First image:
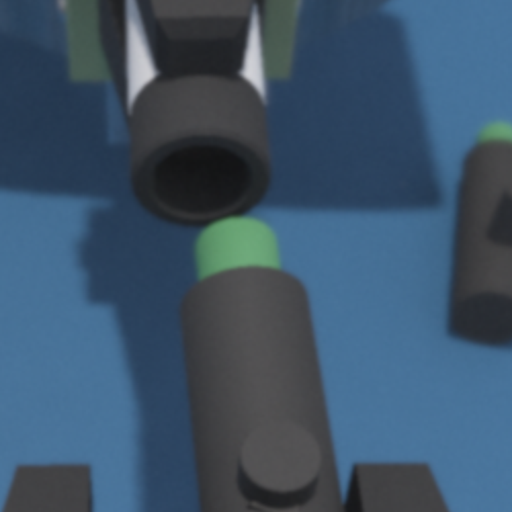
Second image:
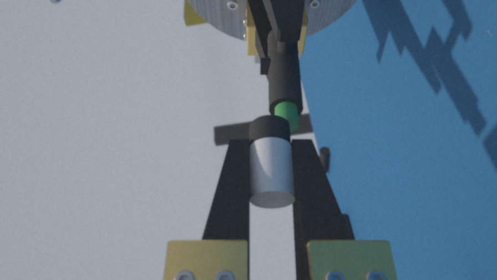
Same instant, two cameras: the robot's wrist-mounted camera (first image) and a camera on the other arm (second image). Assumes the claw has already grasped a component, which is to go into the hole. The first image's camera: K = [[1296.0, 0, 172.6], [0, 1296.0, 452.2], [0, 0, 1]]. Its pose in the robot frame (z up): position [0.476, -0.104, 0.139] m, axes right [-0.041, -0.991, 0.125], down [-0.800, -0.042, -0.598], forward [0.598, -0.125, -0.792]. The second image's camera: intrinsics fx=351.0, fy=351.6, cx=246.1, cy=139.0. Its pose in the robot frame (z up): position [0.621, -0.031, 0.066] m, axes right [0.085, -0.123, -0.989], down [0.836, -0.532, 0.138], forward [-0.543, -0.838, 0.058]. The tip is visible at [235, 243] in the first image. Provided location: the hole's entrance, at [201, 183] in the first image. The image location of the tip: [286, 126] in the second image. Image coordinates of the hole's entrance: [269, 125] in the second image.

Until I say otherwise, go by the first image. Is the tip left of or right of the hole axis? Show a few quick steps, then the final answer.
Tip at [235, 243], hole at [201, 183]
Gap along the axis ≈ 1.9 mm
Pushed straight in, it lands at [234, 227]
Its miss has a component of 30.0 px right
Scale that way ≈ 11.47 px/mm
Offset = 30.0 / 11.47 = 2.6 mm
So: Right

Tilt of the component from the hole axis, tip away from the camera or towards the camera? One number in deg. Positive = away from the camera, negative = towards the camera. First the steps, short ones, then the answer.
If it were straight, the component would be seen about 49° from end-on
It's seen about 51° from end-on
Its rear end leans 51 - 49 = 2° away from the camera, so its tip points towards the camera
So: -2

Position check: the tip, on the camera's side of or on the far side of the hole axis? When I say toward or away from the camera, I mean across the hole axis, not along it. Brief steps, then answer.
The first image: tip at [235, 243], hole at [201, 183]
The second image: tip at [286, 126], hole at [269, 125]
Let g be the gap along the axis, d the offset away from the first image's camera, and s the offset to the right in the first image
s ≈ 2.6 mm
In the first image it looks 5.4 mm out along the axis: 0.73 g + 0.69 d - 0.01 s = 5.4
In the second image it looks 5.4 mm across the axis (right is positive): 0.99 d - 0.16 s = 5.4
Solving: g = 1.9 mm, d = 5.9 mm
So: Far side

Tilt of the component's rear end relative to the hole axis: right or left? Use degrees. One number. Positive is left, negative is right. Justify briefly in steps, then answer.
Tip at [235, 243]
20 mm back along its center line: [261, 436]
If it were straight, that would be at [249, 434]
The difference has a component of 12.4 px right
At about 12.45 px/mm, that's 12.4 / 12.45 = 1.0 mm
Its rear end leans asin(1.0 / 20) = 3° that way, so its tip points left
So: -3
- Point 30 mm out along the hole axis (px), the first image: [218, 486]
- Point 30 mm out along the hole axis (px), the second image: [266, 54]
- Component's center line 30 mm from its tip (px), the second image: [283, 60]
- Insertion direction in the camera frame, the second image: [0.00, 0.84, -0.54]
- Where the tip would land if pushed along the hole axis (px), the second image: [287, 131]

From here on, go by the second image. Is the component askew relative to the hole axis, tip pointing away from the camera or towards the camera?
Towards

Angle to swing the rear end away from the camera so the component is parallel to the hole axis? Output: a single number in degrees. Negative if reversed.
-3
